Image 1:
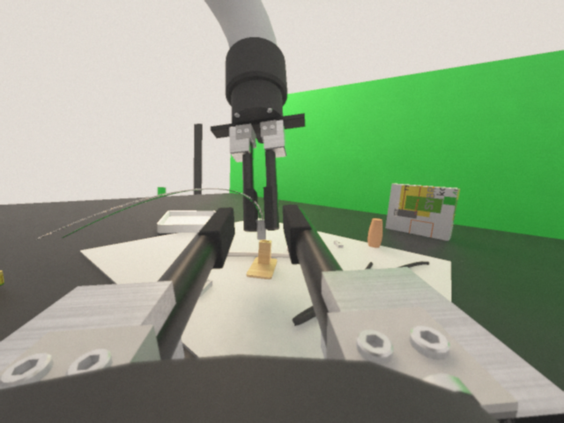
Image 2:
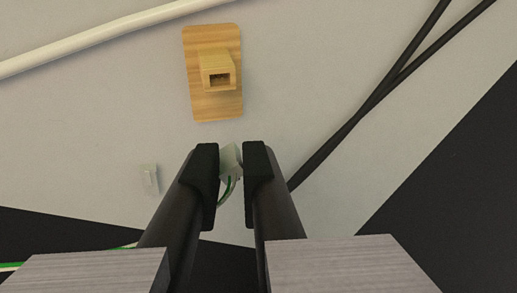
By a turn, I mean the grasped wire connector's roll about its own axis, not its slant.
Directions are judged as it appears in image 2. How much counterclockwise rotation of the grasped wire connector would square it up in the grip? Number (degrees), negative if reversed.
-30
